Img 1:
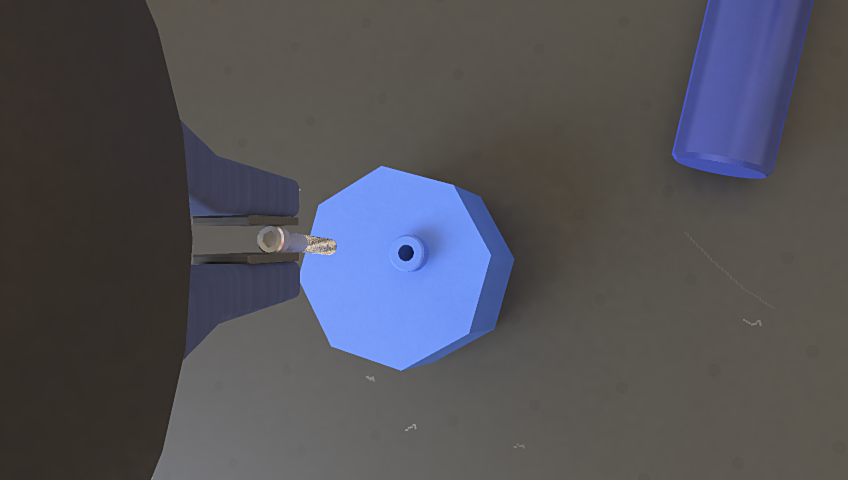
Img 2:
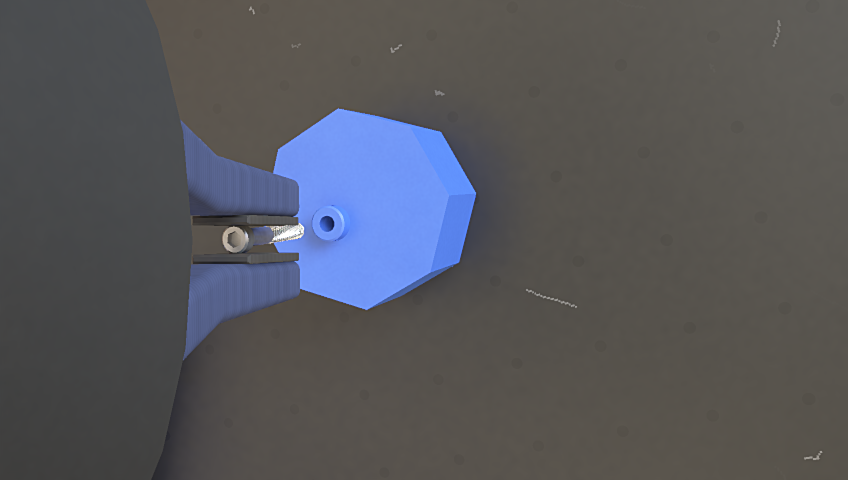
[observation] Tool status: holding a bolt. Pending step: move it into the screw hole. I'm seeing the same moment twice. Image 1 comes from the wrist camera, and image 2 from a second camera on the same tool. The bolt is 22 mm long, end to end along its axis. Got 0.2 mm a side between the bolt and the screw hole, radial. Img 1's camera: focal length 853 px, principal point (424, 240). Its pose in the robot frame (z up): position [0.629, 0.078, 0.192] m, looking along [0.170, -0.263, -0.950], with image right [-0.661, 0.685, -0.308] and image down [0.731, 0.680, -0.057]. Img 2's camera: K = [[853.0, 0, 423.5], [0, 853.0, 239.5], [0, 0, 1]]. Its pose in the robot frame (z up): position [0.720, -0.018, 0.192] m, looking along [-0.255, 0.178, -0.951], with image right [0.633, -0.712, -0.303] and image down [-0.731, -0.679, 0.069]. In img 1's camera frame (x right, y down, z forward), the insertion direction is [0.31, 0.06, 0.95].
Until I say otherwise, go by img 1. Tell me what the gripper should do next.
Move the bolt 1 mm toward the top of the picture and 6 mm to the near side. Then push it straight in.
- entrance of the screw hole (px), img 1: (406, 252)
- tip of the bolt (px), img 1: (329, 246)
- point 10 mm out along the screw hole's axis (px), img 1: (389, 250)
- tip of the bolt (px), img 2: (297, 230)
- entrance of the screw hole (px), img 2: (327, 223)
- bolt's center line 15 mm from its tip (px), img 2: (256, 236)
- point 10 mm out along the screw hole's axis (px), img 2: (306, 226)
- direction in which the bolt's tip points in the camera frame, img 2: [0.30, -0.07, 0.95]
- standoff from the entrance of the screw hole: 26 mm
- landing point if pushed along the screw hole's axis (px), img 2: (351, 223)
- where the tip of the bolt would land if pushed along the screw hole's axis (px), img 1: (380, 253)

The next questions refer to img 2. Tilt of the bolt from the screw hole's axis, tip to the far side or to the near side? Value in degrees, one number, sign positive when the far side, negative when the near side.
0
